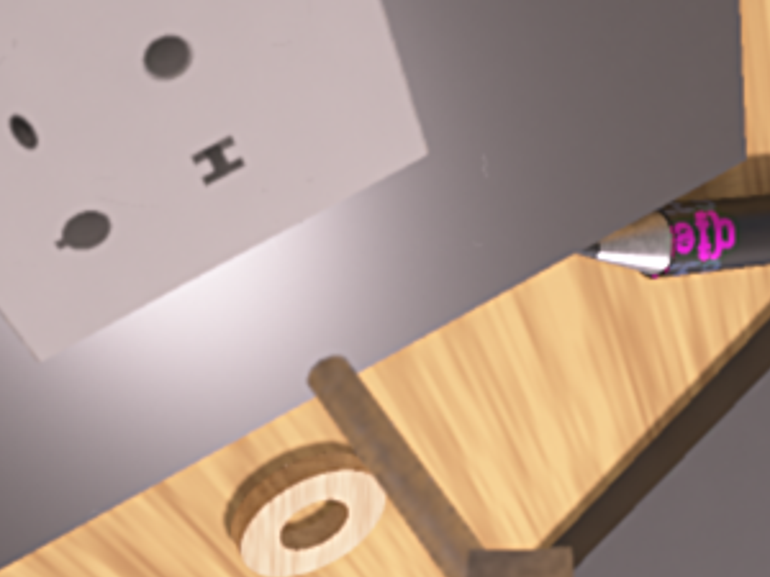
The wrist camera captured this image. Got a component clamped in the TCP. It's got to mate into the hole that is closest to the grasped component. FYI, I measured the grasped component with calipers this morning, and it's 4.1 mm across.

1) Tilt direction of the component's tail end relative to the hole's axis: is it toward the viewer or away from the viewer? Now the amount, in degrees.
away, 3.7 degrees

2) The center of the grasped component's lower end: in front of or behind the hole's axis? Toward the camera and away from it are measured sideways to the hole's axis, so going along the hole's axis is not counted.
behind
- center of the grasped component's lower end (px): (325, 369)
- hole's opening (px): (167, 57)
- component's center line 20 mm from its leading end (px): (447, 539)
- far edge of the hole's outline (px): (177, 74)
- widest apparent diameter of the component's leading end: 38 px
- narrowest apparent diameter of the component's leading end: 21 px
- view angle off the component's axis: 56.4 degrees
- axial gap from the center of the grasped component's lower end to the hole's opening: 40.2 mm
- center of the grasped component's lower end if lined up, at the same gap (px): (345, 342)
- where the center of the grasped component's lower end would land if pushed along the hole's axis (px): (150, 84)
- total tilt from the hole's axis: 5.2 degrees
